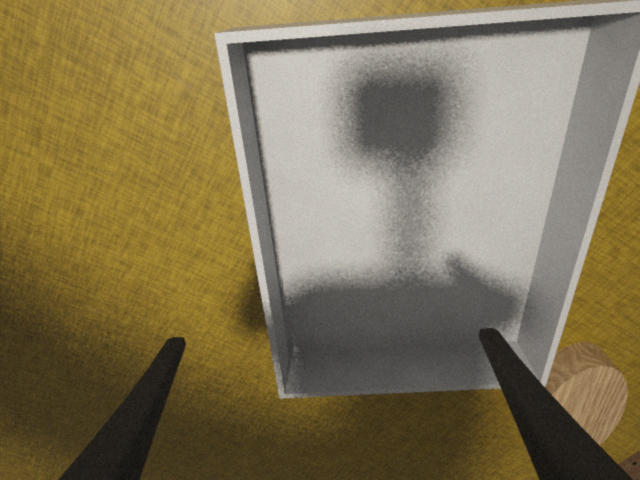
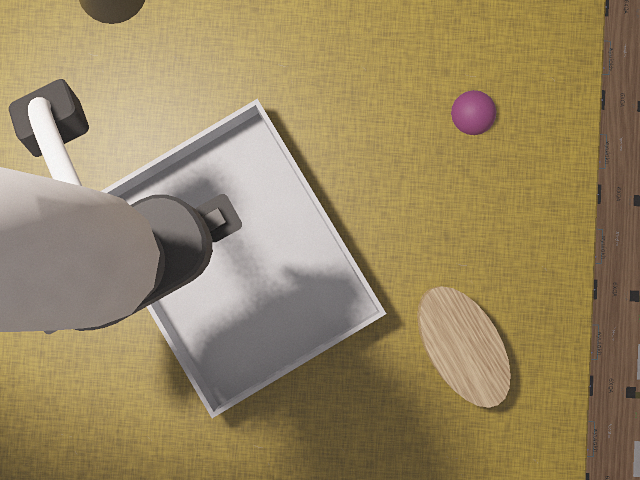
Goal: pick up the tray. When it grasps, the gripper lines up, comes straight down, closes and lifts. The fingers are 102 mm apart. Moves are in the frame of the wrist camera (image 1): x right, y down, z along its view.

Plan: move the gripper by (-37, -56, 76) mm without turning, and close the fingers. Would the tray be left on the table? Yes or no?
No

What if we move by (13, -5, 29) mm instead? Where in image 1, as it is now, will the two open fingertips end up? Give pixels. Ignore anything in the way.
(238, 312) and (483, 305)

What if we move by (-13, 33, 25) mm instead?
(174, 406) and (423, 400)

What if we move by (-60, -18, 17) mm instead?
(47, 285) and (307, 277)

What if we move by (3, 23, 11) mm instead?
(201, 395) and (474, 388)
